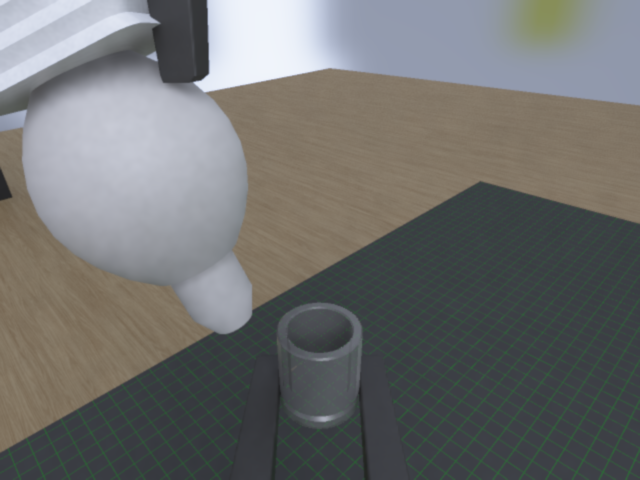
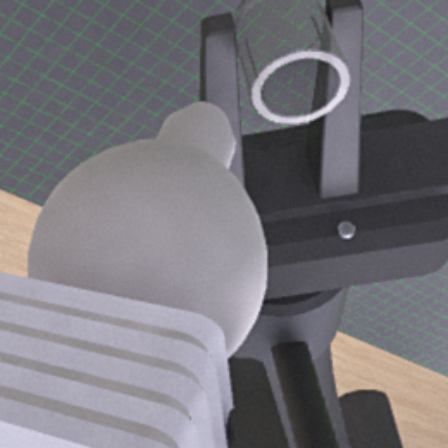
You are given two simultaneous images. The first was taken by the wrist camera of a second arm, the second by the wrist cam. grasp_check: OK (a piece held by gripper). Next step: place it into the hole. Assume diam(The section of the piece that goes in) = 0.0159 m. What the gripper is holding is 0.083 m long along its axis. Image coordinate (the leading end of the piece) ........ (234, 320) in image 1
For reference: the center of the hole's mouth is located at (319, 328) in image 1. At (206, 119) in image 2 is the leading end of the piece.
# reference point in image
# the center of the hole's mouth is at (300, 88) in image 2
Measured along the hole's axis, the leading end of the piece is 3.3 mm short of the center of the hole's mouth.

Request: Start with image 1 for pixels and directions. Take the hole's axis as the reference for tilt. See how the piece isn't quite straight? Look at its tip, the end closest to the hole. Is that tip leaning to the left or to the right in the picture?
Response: Right
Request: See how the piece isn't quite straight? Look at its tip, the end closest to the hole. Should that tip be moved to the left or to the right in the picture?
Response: Left
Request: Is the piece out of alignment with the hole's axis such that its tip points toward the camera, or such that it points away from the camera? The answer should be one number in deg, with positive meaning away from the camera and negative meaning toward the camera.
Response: -9
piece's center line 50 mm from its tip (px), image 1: (119, 131)
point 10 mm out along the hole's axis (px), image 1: (319, 296)
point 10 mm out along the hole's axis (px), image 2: (311, 121)
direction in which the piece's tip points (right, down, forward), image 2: [0.36, -0.64, 0.68]
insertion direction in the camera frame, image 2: [-0.05, -0.70, 0.71]
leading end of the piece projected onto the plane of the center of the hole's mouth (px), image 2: (203, 109)
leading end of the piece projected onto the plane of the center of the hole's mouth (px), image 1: (235, 330)
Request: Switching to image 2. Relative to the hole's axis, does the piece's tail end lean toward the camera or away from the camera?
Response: toward
